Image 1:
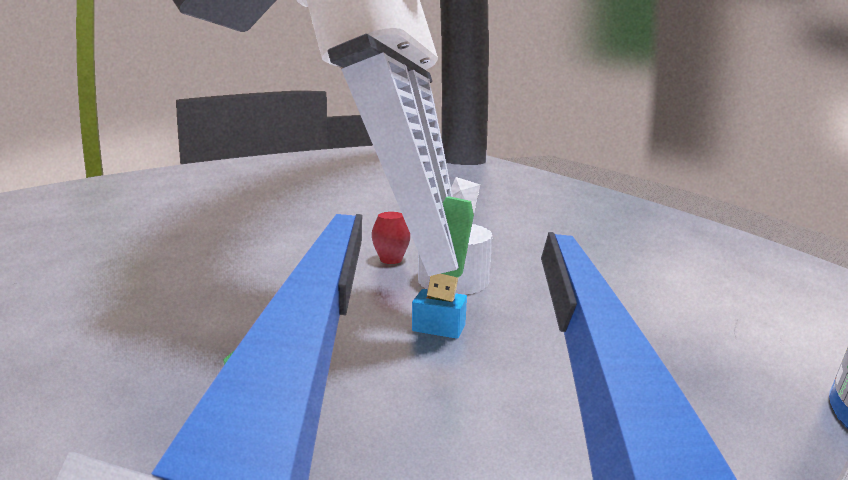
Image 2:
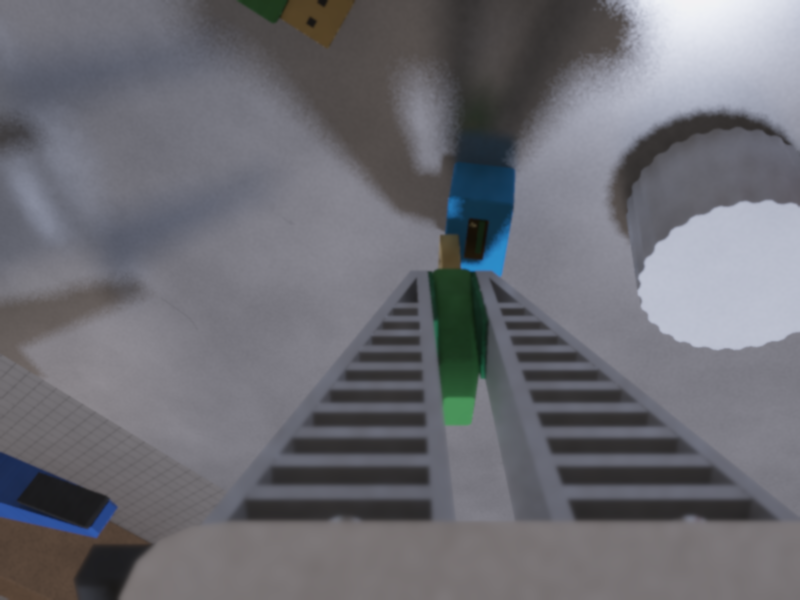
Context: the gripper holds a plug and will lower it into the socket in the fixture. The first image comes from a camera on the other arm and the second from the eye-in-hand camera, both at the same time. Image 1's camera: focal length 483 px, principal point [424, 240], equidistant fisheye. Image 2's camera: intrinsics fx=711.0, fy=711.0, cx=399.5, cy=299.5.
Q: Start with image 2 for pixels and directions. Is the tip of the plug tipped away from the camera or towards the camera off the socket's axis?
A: towards
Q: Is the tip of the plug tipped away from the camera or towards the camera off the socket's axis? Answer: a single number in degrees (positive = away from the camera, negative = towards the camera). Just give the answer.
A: -6
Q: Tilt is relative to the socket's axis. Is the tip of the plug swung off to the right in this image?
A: No.
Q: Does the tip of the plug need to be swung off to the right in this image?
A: Yes.
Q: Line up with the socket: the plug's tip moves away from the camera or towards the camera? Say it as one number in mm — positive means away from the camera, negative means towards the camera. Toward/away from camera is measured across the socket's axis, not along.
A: -2.0
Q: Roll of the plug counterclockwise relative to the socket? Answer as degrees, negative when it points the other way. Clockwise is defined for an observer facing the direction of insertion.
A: 2
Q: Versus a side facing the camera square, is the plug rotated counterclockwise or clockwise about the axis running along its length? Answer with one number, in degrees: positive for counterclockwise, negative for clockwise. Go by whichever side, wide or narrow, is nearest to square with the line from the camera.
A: -5
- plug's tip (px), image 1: [440, 297]
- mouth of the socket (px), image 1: [440, 298]
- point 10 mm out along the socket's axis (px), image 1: [440, 278]
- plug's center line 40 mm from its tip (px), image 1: [456, 210]
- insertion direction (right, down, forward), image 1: [-0.02, 0.95, 0.33]
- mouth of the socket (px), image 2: [476, 239]
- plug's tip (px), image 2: [447, 251]
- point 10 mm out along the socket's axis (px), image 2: [473, 265]
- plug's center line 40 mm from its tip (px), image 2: [456, 390]
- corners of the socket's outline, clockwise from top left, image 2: [468, 217], [489, 220], [483, 260], [463, 258]
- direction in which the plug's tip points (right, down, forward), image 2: [0.00, -0.76, 0.66]
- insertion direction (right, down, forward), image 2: [0.14, -0.67, 0.73]
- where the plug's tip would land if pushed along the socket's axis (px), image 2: [449, 242]
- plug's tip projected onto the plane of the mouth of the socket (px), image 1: [440, 304]
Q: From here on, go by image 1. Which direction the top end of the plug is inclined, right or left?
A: It is inclined to the right.
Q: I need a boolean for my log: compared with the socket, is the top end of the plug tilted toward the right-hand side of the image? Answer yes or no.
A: yes
